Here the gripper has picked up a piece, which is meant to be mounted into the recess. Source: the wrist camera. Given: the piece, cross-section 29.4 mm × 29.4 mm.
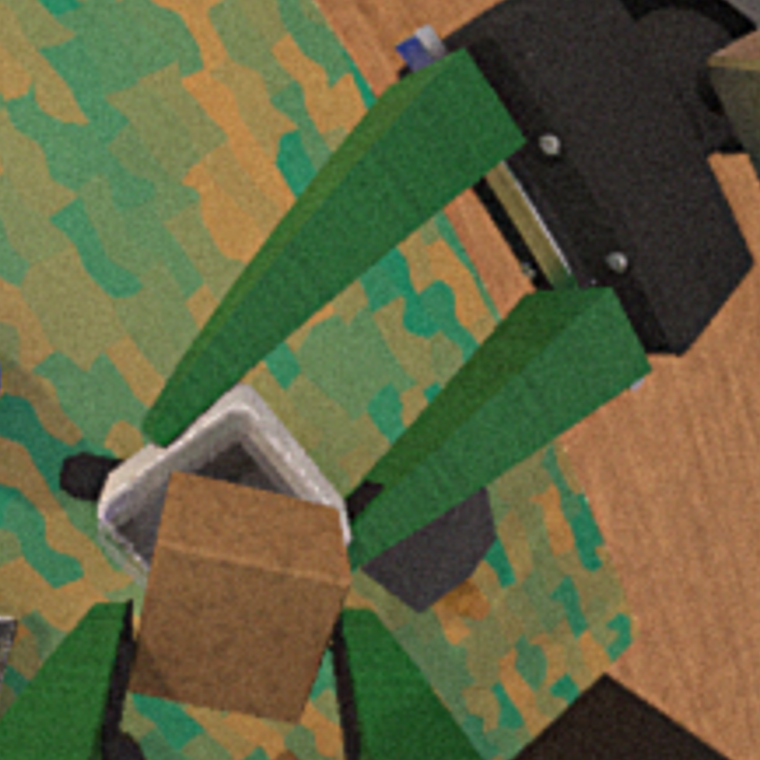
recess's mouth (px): [223, 549]
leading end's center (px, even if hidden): [236, 558]
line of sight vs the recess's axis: 30°
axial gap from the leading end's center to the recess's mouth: 13.1 mm
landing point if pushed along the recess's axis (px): [236, 524]
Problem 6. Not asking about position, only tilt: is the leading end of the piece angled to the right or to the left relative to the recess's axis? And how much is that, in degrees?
0°
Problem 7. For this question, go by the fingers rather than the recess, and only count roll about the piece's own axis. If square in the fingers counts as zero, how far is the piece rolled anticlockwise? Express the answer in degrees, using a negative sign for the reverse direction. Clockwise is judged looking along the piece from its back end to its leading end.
-12
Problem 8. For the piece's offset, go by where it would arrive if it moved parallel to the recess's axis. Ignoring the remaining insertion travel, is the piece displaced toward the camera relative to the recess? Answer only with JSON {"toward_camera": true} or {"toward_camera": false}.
{"toward_camera": true}
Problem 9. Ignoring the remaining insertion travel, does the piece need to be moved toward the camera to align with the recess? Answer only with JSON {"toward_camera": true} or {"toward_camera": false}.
{"toward_camera": false}
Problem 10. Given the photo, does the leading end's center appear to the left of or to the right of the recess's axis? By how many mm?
2.4 mm right
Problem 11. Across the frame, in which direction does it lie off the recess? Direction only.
right
